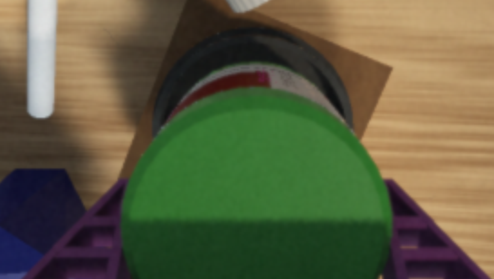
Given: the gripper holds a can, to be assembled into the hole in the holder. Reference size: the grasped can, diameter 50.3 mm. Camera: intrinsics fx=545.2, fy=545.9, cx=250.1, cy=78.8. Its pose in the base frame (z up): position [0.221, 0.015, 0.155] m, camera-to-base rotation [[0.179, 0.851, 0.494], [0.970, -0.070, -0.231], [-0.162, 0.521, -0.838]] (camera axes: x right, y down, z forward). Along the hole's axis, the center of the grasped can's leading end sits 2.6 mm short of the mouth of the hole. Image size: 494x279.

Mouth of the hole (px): (252, 136)
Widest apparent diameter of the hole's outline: 188 px
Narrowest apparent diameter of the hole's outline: 182 px
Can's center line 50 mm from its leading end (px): (255, 210)
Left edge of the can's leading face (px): (175, 146)
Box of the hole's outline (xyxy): [159, 42, 346, 226]
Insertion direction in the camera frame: [0.00, -0.14, 0.99]
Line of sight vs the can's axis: 15.0°
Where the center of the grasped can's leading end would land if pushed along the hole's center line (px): (254, 144)
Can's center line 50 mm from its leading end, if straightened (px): (256, 210)
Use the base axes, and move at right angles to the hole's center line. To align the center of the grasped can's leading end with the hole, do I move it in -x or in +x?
-x
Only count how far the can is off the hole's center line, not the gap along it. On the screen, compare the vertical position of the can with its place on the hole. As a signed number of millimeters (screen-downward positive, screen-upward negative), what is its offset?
+2 mm
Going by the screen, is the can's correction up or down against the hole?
The correction is up on the screen.
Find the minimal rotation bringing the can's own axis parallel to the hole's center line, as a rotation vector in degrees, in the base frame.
[0, 0, 0]
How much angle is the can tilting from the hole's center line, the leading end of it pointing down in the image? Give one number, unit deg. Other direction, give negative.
0.0
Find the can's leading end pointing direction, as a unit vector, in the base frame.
[0.37, -0.22, -0.90]
